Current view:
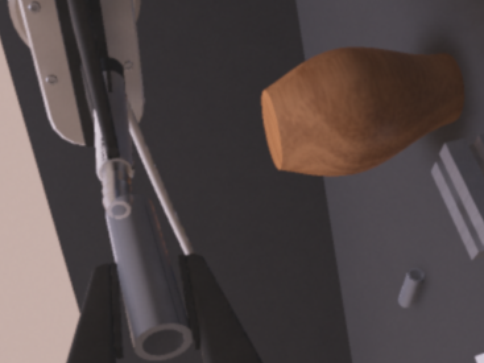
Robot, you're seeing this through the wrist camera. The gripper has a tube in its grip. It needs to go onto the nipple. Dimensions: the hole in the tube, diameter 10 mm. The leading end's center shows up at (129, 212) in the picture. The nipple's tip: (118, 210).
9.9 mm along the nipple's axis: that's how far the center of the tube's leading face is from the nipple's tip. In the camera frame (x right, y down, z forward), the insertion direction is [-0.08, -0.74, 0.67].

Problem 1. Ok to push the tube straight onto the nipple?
No. Tilt the tube's tail end 6° left, pivoting on its leading end. Move the tube 3.2 mm left and 8.0 mm to the far side. Then slide it straight on.
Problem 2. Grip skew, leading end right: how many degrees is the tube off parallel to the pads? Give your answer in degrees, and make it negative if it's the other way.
-6
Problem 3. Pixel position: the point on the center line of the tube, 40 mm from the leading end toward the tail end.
(157, 320)
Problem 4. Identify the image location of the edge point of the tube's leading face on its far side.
(131, 229)
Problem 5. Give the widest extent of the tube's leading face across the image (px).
48 px
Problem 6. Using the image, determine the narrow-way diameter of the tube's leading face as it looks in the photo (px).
36 px
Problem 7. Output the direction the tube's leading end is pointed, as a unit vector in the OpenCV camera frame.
[-0.18, -0.70, 0.69]
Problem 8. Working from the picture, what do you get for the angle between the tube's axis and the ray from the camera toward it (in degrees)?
42°
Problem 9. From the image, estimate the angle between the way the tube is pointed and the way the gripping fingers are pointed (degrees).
7°
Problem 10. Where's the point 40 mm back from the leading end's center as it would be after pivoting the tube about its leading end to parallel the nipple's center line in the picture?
(140, 324)
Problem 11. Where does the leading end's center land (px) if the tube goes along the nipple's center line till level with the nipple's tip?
(127, 189)
